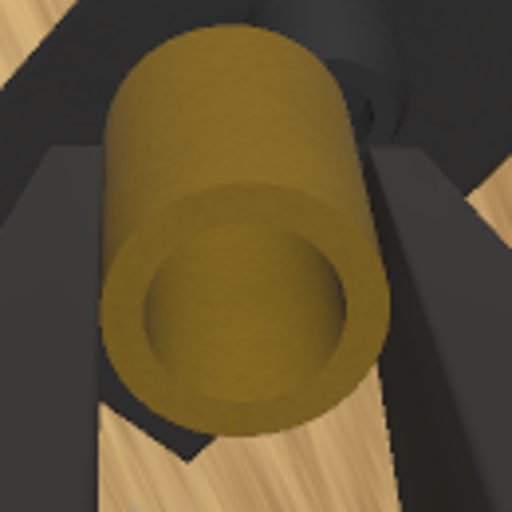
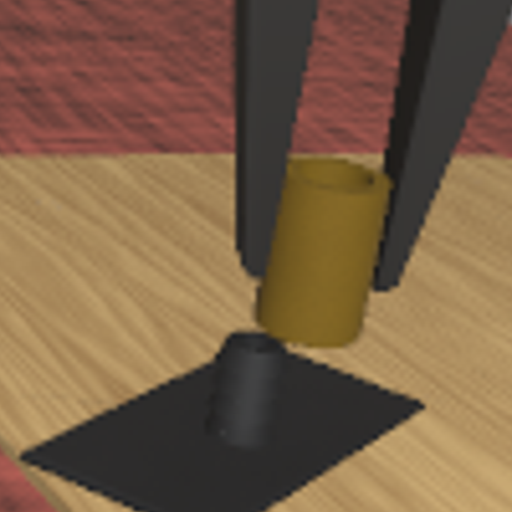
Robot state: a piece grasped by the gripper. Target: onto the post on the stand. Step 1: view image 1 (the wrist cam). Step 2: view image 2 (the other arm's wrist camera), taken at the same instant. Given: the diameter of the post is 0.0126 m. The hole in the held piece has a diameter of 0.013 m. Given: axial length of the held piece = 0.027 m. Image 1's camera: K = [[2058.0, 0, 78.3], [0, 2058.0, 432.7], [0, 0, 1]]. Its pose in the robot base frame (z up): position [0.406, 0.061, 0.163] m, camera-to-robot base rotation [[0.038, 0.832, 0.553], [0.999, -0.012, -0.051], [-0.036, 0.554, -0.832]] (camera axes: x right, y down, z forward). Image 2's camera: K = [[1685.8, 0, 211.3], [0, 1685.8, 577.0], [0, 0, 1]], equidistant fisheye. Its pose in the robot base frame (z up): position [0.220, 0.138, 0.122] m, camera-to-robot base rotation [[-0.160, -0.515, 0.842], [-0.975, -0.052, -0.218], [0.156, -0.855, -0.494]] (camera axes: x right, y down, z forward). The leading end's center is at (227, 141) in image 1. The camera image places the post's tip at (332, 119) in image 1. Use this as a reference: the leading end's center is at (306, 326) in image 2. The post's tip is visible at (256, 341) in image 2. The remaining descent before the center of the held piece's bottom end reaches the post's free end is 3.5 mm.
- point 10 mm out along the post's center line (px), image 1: (341, 178)
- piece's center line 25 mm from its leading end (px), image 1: (243, 299)
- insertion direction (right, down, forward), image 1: [0.04, -0.55, 0.83]
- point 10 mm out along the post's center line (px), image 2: (266, 285)
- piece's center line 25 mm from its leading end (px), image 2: (332, 186)
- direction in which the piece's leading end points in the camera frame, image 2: [-0.14, 0.84, 0.52]
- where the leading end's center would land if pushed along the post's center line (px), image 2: (302, 345)
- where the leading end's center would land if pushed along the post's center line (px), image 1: (226, 120)

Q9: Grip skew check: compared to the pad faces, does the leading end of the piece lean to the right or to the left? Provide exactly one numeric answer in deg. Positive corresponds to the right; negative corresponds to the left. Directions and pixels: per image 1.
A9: 0.0

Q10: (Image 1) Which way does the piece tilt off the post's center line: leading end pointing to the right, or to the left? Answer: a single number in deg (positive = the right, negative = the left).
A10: -1.2

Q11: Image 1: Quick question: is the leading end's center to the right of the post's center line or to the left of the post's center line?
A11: left

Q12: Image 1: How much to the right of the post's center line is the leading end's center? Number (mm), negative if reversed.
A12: -8.0

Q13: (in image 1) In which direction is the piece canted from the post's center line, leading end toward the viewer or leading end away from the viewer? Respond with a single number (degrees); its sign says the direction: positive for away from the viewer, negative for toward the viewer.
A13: +1.6

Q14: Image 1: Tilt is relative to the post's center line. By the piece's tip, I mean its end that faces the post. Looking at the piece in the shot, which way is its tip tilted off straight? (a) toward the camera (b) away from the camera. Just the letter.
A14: b

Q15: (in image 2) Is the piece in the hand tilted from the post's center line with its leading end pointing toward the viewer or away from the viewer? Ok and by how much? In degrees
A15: away, 1.9 deg

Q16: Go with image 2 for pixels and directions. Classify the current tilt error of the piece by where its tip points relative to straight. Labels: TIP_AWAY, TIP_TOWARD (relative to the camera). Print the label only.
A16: TIP_AWAY
